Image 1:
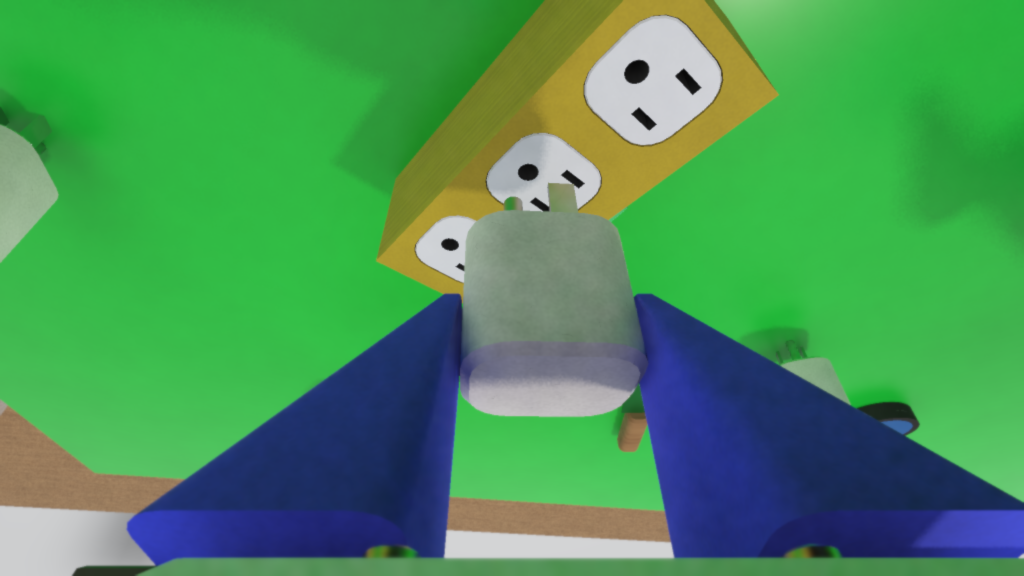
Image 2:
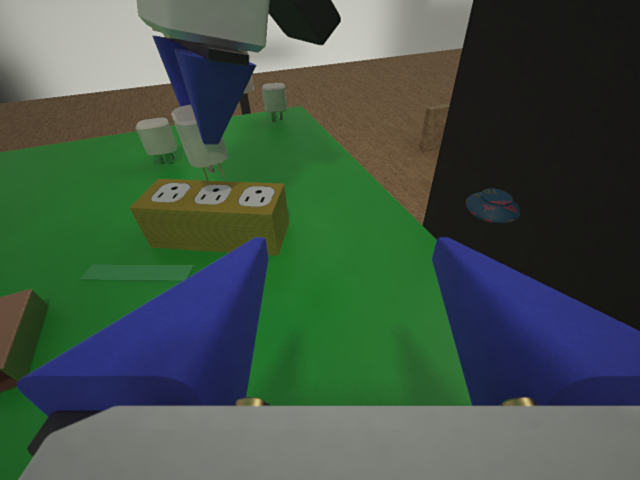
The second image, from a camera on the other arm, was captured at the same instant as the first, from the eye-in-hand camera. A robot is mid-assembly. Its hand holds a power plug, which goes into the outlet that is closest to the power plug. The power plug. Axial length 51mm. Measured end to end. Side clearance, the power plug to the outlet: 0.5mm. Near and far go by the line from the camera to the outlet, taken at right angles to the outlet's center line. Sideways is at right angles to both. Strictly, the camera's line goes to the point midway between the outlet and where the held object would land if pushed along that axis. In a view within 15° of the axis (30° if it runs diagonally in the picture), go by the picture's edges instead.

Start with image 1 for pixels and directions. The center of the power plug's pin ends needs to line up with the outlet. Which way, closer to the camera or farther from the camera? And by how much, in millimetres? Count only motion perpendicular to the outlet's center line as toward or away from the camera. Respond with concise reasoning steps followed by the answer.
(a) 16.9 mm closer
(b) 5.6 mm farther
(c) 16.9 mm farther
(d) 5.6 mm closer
Image 1: tip at [536, 203], outlet at [543, 183]
Image 2: tip at [213, 175], outlet at [213, 193]
Let g be the gap along the axis, d the offset away from image 1's camera, and s the offset to the right in image 1
s ≈ -2.3 mm
In image 1 it looks 4.7 mm out along the axis: 0.63 g + 0.78 d + 0.01 s = 4.7
In image 2 it looks 14.3 mm out along the axis: 0.86 g - 0.13 d - 0.49 s = 14.3
Solving: g = 14.5 mm, d = -5.6 mm
So: b

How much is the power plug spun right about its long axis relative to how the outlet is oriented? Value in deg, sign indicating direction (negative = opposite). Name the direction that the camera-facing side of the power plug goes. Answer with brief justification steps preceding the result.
Across its tip, its midline runs from [503, 201] to [568, 204]
Matched to the outlet, that would run from [511, 187] to [559, 218]
So it's rolled about 36° left
So: -36

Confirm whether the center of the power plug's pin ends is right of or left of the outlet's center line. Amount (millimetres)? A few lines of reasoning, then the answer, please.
Tip at [536, 203], outlet at [543, 183]
Gap along the axis ≈ 14.4 mm
Pushed straight in, it lands at [534, 168]
Its miss has a component of 8.4 px left
Scale that way ≈ 3.64 px/mm
Offset = 8.4 / 3.64 = 2.3 mm
So: 2.3 mm left

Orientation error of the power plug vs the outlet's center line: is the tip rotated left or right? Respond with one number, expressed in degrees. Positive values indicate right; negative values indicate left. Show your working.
Tip at [536, 203]
50 mm back along its center line: [551, 382]
If it were straight, that would be at [544, 379]
The difference has a component of 6.5 px right
At about 5.31 px/mm, that's 6.5 / 5.31 = 1.2 mm
Its back end leans asin(1.2 / 50) = 1° that way, so its tip points left
So: -1

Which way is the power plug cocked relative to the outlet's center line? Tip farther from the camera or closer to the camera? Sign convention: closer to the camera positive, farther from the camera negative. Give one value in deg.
+1

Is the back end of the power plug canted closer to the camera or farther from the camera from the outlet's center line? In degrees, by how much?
1° farther
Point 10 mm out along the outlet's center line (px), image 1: [545, 207]
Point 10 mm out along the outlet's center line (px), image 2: [209, 183]
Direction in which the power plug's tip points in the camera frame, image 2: [0.03, 0.73, 0.68]
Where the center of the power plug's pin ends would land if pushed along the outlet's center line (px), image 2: [218, 190]

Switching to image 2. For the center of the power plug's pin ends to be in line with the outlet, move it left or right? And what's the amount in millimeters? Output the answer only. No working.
4.7 mm left

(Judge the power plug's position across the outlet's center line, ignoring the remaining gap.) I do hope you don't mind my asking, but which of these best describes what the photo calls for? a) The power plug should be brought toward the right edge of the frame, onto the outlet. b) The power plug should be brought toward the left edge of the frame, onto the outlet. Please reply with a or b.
b

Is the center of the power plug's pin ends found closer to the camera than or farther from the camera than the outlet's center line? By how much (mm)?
3.7 mm farther

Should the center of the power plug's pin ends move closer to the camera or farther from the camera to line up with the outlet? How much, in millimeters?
3.7 mm closer

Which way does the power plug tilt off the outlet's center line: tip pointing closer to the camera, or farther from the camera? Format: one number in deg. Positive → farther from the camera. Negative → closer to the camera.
+2

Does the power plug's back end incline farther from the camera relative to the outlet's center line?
No
